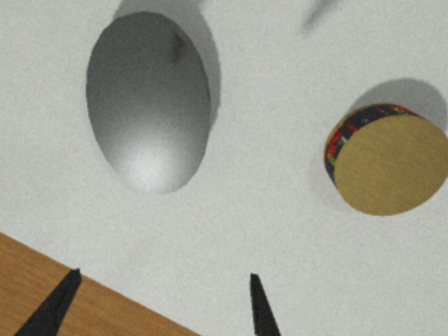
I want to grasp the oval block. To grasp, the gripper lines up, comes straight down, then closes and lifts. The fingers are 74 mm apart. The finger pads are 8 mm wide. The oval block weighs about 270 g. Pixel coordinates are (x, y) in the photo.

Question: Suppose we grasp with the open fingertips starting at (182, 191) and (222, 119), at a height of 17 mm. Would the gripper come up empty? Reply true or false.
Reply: true
